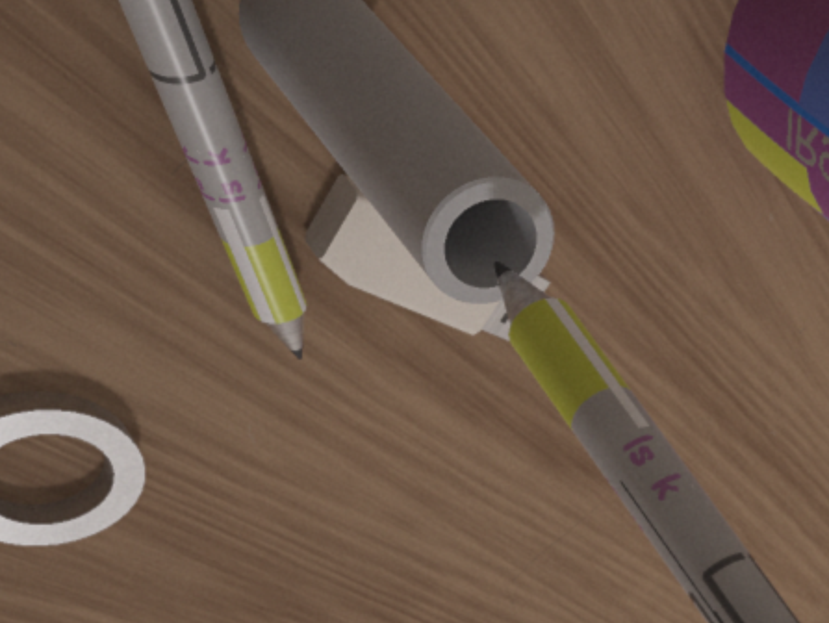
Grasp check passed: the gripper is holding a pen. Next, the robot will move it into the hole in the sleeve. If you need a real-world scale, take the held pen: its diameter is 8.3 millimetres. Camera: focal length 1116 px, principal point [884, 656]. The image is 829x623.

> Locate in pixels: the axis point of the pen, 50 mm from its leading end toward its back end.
[719, 575]

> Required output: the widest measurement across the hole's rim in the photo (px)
97 px

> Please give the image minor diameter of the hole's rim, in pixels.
84 px

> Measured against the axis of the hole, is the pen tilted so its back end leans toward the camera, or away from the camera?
Away

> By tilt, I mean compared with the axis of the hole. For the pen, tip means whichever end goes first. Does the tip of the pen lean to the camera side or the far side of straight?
It leans to the camera side, by 10°.

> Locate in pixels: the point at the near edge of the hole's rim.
[463, 211]

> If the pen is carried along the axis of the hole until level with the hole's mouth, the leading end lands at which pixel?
[484, 249]

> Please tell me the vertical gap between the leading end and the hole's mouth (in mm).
3 mm

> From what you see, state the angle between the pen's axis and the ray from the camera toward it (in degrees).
50°

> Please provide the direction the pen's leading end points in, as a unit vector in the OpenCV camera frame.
[-0.58, -0.78, 0.25]

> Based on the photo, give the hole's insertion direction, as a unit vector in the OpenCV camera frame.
[-0.60, -0.69, 0.41]

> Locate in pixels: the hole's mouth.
[491, 244]

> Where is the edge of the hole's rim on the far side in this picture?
[517, 275]

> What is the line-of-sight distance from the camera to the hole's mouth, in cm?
15.4 cm

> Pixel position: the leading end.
[496, 263]
